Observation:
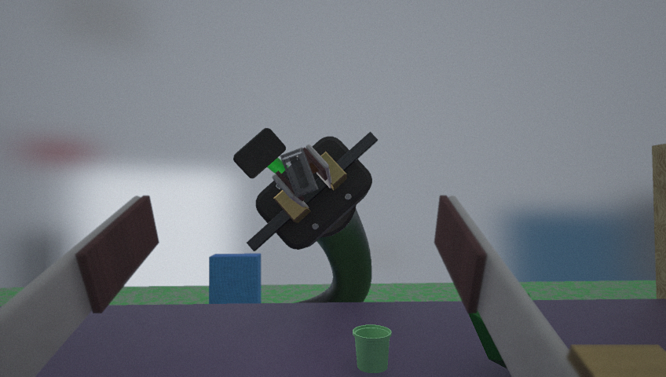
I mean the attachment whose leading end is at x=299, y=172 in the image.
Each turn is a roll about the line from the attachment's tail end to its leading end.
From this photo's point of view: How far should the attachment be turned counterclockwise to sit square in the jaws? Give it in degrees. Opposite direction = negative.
+21
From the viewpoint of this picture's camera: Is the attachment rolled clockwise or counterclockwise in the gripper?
Clockwise
